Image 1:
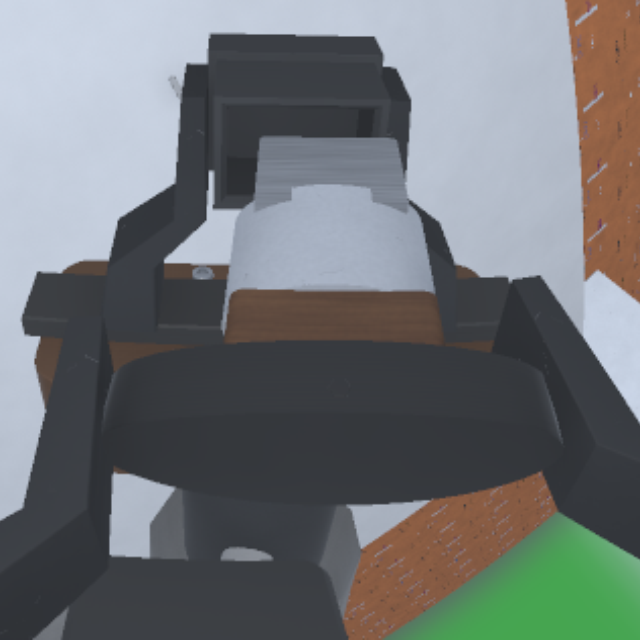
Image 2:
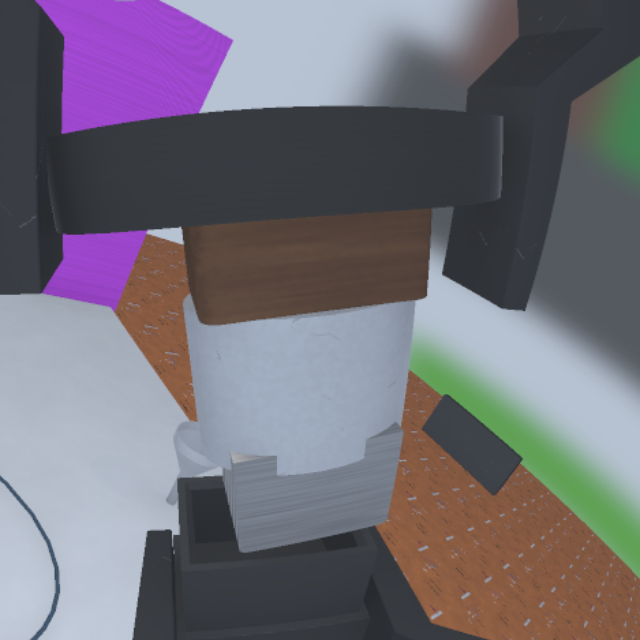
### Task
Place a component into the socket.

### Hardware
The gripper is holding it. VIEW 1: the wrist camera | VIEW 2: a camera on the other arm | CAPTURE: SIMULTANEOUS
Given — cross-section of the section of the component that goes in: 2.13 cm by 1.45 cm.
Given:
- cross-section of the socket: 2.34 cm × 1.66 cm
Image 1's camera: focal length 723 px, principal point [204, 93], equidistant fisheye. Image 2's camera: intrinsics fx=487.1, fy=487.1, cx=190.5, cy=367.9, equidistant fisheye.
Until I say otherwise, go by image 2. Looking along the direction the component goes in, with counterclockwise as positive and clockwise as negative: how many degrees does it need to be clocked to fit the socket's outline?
-3°

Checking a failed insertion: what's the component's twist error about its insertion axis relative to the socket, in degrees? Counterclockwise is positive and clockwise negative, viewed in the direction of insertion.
3°

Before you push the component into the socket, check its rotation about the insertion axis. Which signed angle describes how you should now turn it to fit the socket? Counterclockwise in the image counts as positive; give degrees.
-3°

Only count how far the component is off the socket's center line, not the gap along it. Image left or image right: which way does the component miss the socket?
Image right

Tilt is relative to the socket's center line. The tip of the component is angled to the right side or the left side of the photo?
It is angled to the right side.

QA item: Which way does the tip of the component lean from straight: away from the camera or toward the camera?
The tip leans 5° away from the camera.
